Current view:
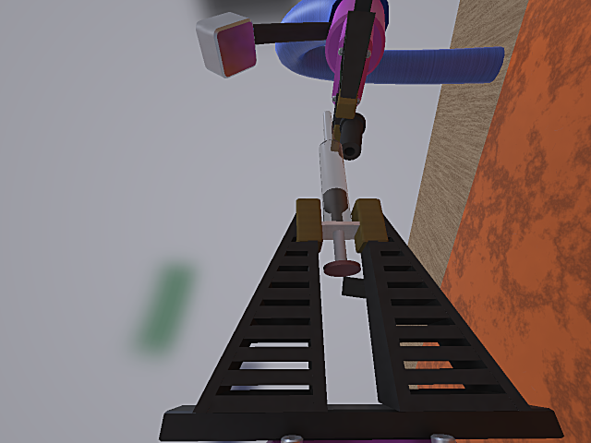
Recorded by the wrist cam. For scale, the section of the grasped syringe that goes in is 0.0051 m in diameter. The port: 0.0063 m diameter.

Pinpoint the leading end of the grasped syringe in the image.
(326, 114)

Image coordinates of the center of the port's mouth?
(349, 151)

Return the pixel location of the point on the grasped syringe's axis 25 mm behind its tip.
(330, 149)

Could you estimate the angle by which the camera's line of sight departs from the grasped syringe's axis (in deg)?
37

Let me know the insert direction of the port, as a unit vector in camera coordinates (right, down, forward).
[0.19, -0.83, 0.52]

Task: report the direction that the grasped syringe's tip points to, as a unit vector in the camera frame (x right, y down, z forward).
[0.00, -0.88, 0.48]

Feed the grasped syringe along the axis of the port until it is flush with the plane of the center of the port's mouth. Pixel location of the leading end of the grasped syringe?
(327, 112)

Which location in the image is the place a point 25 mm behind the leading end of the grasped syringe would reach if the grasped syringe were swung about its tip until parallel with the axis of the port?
(320, 146)

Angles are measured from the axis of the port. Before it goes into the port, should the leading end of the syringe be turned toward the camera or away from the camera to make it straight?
away

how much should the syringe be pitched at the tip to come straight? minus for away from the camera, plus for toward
-4°

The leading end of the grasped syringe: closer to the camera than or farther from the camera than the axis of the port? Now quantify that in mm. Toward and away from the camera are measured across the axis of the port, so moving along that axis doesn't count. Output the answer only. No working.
22.7 mm closer

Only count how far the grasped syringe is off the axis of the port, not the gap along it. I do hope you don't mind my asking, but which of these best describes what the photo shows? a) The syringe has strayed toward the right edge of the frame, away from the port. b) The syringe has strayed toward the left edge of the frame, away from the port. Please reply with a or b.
b

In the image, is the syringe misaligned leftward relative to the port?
Yes
